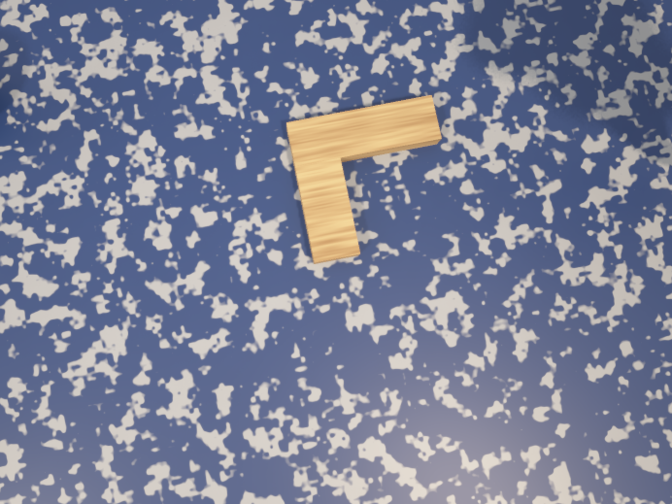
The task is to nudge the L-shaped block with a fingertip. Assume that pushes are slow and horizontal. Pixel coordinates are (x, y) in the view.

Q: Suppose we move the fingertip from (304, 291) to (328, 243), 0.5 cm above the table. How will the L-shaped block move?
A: It slides along with almost no turn.
